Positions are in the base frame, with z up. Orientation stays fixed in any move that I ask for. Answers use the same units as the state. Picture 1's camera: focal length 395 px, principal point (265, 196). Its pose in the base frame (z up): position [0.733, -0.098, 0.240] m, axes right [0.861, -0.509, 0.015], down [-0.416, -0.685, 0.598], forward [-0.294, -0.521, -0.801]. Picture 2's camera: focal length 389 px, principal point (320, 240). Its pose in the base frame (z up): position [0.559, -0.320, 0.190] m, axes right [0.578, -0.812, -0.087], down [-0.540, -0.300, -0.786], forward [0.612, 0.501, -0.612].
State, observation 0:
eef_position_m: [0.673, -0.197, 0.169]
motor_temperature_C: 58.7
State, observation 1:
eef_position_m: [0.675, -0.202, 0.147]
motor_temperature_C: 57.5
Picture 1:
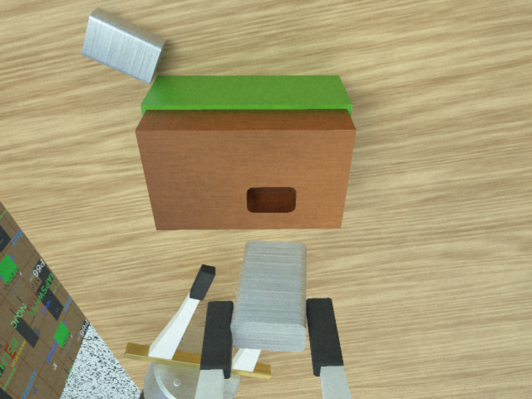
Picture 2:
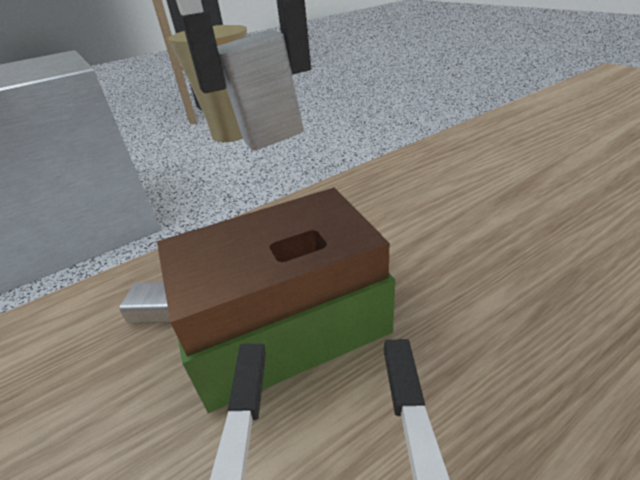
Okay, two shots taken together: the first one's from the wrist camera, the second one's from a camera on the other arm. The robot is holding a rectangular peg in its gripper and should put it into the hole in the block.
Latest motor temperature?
57.5 C
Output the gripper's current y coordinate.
-0.202
